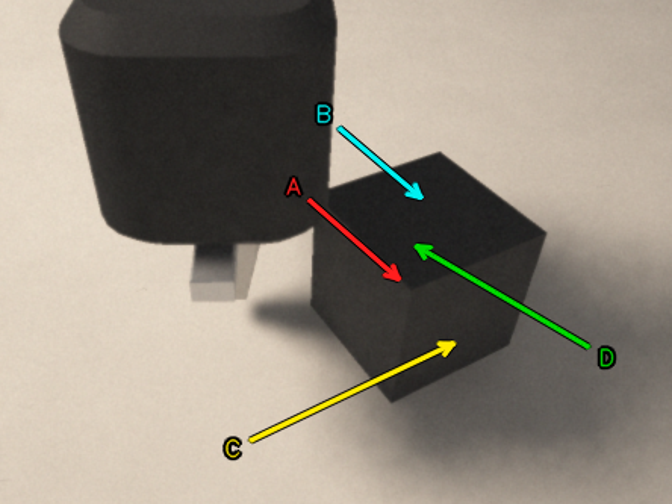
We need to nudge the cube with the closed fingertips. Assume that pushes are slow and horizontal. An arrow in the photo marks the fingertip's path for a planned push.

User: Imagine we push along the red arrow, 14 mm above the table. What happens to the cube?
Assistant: It slides along with almost no turn.
